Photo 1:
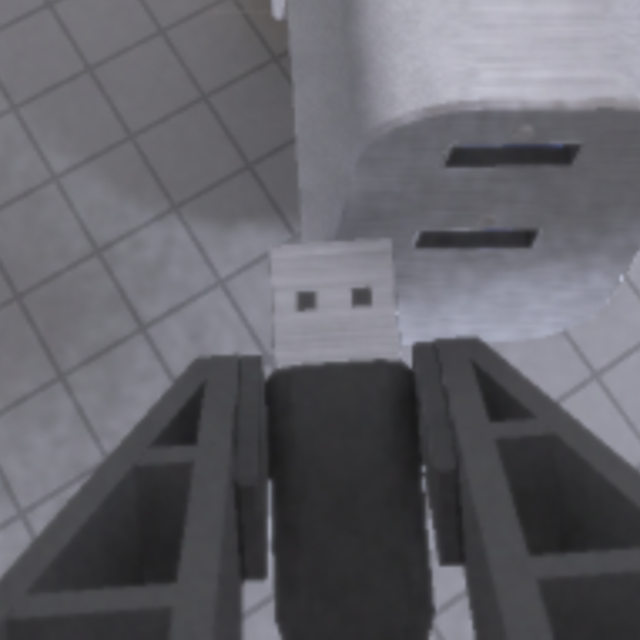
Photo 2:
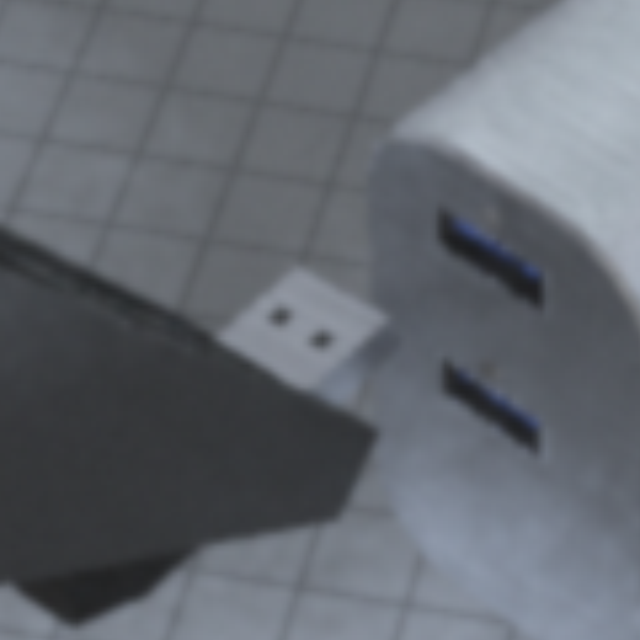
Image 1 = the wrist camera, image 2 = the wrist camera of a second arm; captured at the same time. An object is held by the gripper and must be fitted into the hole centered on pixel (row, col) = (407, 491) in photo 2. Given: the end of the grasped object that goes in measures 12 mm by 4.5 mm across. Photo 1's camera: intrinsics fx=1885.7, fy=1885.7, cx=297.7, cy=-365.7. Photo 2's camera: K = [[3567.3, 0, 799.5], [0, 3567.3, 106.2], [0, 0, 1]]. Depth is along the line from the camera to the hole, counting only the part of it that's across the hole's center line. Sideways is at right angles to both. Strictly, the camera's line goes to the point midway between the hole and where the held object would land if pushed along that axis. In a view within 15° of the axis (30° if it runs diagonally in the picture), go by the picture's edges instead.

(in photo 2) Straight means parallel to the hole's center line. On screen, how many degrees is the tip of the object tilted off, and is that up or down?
3.0°, up
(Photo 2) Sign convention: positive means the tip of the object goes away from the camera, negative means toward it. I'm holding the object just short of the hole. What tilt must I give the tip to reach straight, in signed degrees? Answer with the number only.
4.2
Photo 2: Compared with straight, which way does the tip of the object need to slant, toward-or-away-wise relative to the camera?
Away from the camera
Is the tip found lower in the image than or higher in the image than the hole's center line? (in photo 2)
higher
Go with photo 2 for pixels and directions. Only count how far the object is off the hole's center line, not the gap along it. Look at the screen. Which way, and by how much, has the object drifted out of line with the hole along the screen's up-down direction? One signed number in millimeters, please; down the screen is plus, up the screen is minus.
-15.2 mm
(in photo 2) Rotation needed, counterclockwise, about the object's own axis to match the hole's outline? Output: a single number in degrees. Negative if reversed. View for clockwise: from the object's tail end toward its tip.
-8.2
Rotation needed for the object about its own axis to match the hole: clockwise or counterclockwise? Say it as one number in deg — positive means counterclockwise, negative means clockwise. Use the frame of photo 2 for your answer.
-8.2
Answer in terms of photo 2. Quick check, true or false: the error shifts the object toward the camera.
False
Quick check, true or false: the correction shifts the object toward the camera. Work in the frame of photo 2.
True
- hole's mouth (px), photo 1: [476, 239]
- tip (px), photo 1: [330, 246]
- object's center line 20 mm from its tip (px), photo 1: [345, 463]
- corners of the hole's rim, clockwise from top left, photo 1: [420, 230], [540, 228], [530, 247], [413, 250]
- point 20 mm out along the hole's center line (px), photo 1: [501, 444]
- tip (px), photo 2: [349, 306]
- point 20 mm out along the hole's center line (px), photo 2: [335, 539]
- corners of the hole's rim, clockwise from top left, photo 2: [440, 355], [542, 425], [542, 459], [441, 390]
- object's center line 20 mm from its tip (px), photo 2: [193, 446]
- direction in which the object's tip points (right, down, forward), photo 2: [0.62, -0.59, 0.52]
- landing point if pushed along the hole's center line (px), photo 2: [364, 294]
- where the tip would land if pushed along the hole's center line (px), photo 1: [329, 227]
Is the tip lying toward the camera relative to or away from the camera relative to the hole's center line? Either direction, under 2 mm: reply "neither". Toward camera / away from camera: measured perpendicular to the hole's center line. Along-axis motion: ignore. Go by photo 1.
toward
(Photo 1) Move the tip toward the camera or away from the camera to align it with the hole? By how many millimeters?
6.5 mm away
